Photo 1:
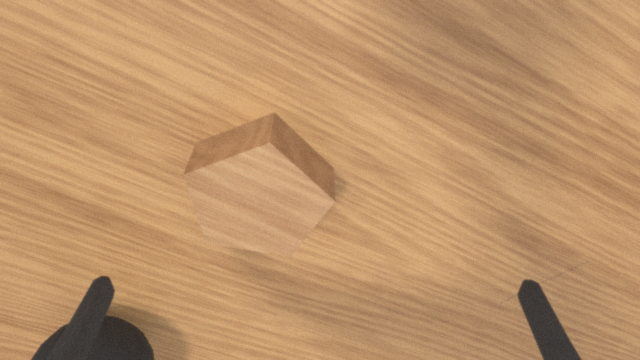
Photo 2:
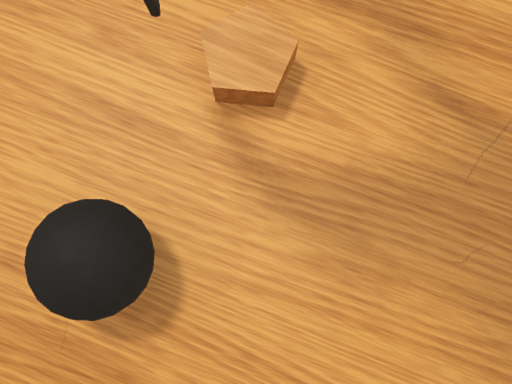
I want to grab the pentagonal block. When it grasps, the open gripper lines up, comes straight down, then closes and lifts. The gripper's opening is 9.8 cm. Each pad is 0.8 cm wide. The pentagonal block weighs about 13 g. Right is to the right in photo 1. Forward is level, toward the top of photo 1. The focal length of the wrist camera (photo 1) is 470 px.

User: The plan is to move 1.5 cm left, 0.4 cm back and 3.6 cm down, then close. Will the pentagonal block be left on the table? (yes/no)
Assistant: no
